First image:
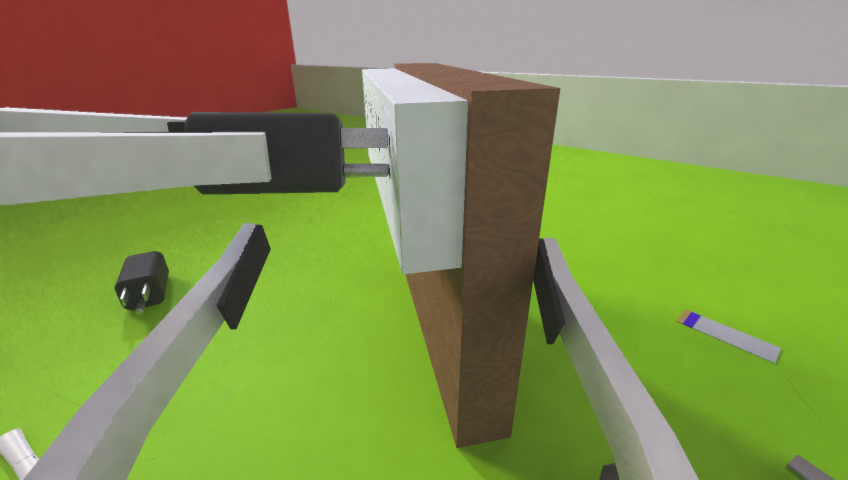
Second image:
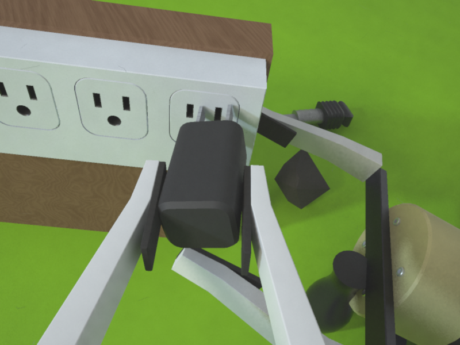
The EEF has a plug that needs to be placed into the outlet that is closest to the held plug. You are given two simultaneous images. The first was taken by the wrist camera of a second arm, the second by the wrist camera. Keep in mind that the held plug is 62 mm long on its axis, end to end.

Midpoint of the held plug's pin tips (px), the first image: (387, 153)
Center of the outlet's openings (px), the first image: (388, 156)
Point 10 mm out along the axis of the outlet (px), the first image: (361, 157)
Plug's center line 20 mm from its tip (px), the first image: (330, 153)
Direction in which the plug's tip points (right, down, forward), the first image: [0.99, -0.04, 0.13]
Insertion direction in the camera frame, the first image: [0.98, -0.10, 0.17]
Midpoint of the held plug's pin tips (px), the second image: (218, 119)
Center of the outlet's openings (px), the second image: (203, 121)
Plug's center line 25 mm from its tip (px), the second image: (211, 157)
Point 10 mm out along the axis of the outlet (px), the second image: (201, 136)
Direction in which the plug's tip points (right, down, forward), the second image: [0.09, -0.71, 0.70]
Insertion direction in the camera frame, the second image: [0.04, -0.74, 0.67]
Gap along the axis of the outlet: 0.9 mm
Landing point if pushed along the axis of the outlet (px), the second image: (218, 118)
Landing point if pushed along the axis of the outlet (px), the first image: (390, 153)
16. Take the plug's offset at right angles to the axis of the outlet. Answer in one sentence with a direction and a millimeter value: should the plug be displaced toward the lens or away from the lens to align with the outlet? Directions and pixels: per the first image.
It should be displaced 7.2 mm away from the lens.
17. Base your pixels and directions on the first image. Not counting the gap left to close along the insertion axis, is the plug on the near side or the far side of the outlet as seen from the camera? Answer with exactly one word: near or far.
near
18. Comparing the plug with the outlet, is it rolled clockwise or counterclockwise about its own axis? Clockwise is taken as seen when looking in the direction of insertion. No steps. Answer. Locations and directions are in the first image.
Counterclockwise
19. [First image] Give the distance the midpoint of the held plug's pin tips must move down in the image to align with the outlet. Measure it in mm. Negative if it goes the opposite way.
1.0
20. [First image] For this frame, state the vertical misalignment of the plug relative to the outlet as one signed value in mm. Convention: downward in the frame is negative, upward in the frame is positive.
+1.0 mm
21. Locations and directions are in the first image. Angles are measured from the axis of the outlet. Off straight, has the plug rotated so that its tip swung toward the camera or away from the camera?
Toward the camera
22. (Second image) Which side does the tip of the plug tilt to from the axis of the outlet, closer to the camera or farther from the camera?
Farther
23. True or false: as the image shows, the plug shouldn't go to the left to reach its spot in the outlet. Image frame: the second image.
False
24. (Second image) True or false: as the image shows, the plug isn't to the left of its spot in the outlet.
True
